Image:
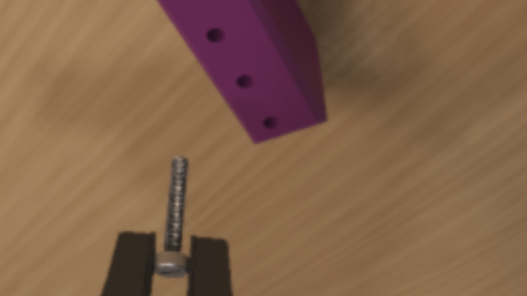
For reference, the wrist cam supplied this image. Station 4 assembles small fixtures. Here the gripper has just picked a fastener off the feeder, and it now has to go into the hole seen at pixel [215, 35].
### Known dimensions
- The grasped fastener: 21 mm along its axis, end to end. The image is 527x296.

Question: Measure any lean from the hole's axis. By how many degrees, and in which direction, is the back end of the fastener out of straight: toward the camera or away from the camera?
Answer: 9°, away from the camera

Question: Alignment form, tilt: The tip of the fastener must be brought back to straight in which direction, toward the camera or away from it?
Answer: The tip must be brought back 9° away from the camera.

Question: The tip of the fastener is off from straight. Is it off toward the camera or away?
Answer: toward

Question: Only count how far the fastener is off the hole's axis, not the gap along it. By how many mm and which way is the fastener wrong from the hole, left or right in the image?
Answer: 5.6 mm left

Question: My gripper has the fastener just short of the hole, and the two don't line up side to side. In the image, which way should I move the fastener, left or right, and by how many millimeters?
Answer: Right, 5.6 mm

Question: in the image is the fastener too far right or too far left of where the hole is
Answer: too far left

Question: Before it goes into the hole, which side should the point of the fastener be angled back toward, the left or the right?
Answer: It should be angled back toward the left.

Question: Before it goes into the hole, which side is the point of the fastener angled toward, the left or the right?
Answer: It's angled toward the right.

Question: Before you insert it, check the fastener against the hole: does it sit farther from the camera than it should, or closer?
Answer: Farther
